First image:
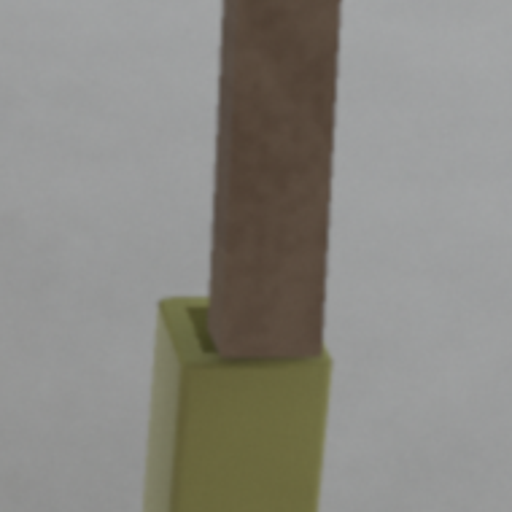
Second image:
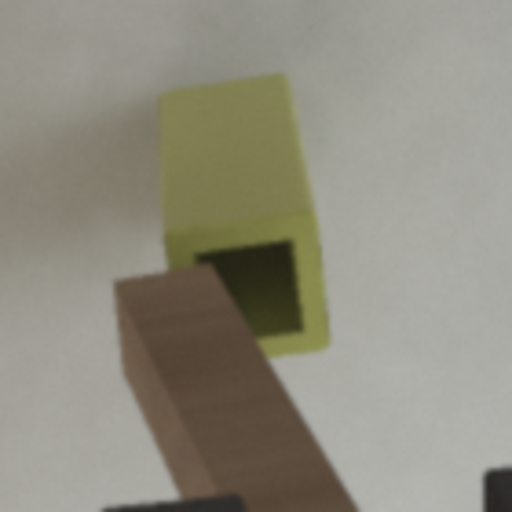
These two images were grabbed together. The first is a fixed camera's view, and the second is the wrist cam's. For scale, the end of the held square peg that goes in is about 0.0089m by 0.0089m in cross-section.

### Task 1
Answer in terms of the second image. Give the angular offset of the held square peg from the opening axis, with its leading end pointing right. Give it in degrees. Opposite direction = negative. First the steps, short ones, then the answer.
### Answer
Leading end at x=165, y=318
30 mm back along its center line: x=245, y=469
If it were straight, that would be at x=172, y=480
The difference has a component of 73.8 px right
At about 12.86 px/mm, that's 73.8 / 12.86 = 5.7 mm
Its back end leans asin(5.7 / 30) = 11° that way, so its leading end points left
So: -11
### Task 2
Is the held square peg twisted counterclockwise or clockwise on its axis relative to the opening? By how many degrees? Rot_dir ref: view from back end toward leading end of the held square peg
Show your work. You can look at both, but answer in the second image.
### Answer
Across its leading end, its midline runs from x=117, y=326 to x=213, y=309
Matched to the opening, that would run from x=117, y=329 to x=213, y=307
So it's rolled about 3° clockwise
So: 3 degrees clockwise
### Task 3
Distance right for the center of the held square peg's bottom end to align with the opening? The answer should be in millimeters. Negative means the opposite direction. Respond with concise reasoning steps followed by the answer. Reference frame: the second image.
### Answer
Leading end at x=165, y=318, opening at x=248, y=293
Gap along the axis ≈ 2.4 mm
Pushed straight in, it lands at x=165, y=307
Its miss has a component of 84.0 px left
Scale that way ≈ 11.06 px/mm
Offset = 84.0 / 11.06 = 7.6 mm
So: +7.6
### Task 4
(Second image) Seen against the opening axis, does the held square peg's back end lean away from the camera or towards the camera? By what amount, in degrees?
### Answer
0 degrees
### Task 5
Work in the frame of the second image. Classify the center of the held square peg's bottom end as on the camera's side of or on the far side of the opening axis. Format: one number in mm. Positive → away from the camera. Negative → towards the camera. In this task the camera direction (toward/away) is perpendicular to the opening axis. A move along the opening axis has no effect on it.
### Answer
+0.6
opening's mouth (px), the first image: x=244, y=328
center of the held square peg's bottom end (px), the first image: x=264, y=342
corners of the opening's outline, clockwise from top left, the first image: x=186, y=306, x=284, y=305, x=304, y=350, x=203, y=352
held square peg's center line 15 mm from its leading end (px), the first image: x=272, y=176
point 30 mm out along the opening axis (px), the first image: x=271, y=17
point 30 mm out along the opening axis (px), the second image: x=267, y=450
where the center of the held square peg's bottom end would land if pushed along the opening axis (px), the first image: x=262, y=367
